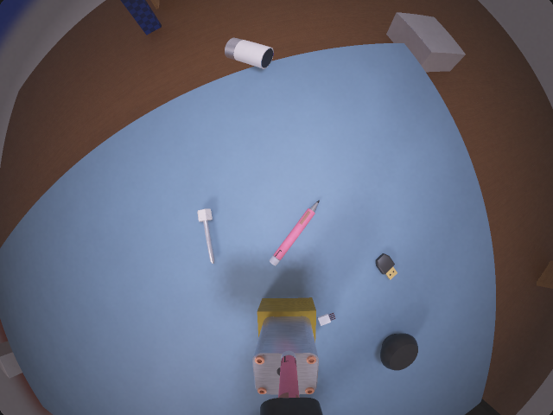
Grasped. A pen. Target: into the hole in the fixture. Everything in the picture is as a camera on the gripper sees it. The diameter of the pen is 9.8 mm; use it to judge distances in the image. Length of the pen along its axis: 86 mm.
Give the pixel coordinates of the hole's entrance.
(283, 371)

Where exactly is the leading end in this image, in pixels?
(288, 356)

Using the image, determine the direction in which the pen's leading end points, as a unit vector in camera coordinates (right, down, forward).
[0.05, 0.25, 0.97]

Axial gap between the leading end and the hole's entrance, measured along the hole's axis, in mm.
1 mm

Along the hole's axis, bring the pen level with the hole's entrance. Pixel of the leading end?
(288, 355)

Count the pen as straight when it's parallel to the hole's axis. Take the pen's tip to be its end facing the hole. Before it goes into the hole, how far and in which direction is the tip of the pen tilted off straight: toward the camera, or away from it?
9° away from the camera

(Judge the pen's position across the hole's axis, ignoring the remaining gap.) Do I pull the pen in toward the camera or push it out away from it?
Push it out away from the camera, 15 mm.

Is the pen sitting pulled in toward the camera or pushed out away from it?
Pulled in toward the camera, 15 mm.

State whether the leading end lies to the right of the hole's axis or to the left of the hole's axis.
Right

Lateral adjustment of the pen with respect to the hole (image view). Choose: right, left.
Left
